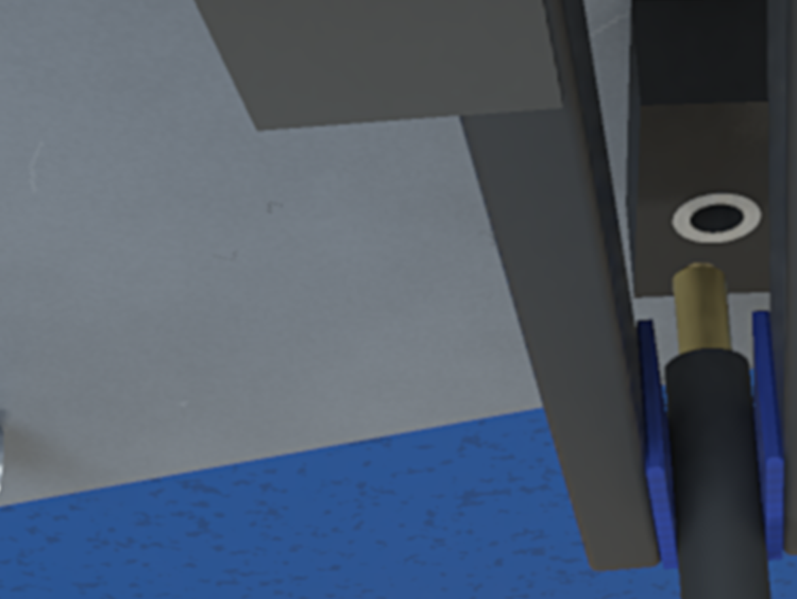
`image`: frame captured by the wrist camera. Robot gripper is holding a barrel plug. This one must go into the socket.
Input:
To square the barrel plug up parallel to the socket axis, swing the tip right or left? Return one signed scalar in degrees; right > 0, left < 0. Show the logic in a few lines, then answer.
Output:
Tip at x=699, y=273
30 mm back along its center line: x=721, y=543
If it were straight, that would be at x=726, y=544
The difference has a component of 4.7 px left
At about 10.27 px/mm, that's 4.7 / 10.27 = 0.5 mm
Its back end leans asin(0.5 / 30) = 1° that way, so its tip points right
=> -1
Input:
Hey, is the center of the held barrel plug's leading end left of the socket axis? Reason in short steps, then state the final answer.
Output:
Tip at x=699, y=273, socket at x=716, y=218
Gap along the axis ≈ 7.1 mm
Pushed straight in, it lands at x=693, y=213
Its miss has a component of 23.2 px left
Scale that way ≈ 9.56 px/mm
Offset = 23.2 / 9.56 = 2.4 mm
=> Yes
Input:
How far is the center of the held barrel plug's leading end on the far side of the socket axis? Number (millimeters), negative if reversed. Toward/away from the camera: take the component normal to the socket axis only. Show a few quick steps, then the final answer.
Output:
Tip at x=699, y=273, socket at x=716, y=218
Gap along the axis ≈ 7.1 mm
Pushed straight in, it lands at x=693, y=213
Its miss has a component of 7.5 px closer to the camera
Scale that way ≈ 5.2 px/mm
Offset = 7.5 / 5.2 = 1.4 mm
=> -1.4
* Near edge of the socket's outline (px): x=715, y=203
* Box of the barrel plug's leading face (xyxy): [680, 263, 717, 282]
